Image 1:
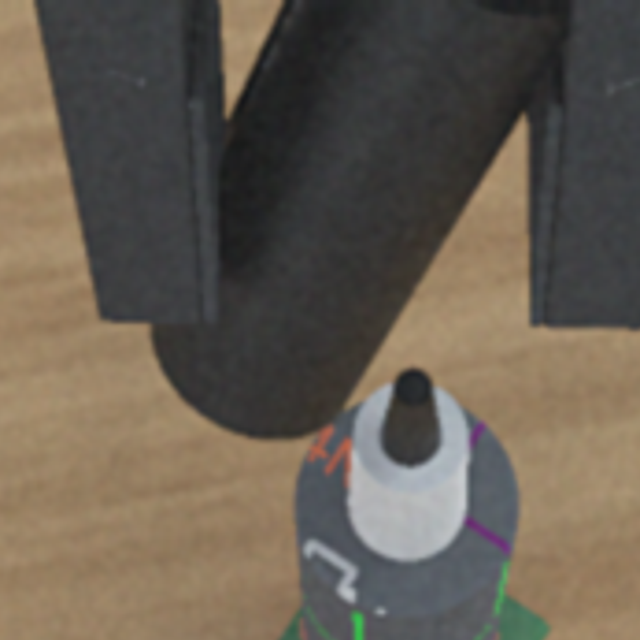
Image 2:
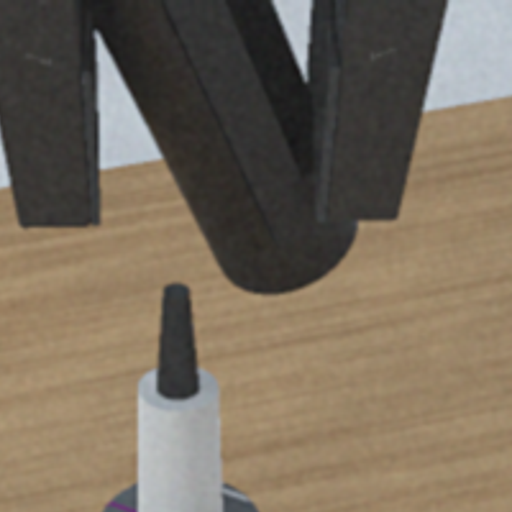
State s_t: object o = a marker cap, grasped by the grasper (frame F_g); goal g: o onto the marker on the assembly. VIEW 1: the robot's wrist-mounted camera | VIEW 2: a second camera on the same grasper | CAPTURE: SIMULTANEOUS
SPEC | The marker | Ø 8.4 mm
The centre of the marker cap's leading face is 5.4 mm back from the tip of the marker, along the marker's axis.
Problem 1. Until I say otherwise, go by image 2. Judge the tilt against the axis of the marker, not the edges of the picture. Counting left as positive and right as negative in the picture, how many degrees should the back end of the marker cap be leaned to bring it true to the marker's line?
-19°
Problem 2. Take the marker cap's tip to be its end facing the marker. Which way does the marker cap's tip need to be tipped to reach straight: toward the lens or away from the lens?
Toward the lens, by 18°.
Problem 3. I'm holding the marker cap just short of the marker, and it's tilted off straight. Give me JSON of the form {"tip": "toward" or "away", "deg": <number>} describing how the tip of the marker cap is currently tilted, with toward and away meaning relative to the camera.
{"tip": "away", "deg": 18}
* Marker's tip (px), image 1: (413, 386)
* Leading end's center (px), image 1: (252, 349)
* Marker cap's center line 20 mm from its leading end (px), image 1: (365, 140)
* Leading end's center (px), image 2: (287, 236)
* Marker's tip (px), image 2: (176, 290)
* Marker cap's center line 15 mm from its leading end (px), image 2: (232, 117)
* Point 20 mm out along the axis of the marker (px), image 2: (172, 78)
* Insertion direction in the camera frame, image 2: [0.00, 0.71, 0.71]
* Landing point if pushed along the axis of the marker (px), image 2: (286, 290)
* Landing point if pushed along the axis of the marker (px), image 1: (255, 378)
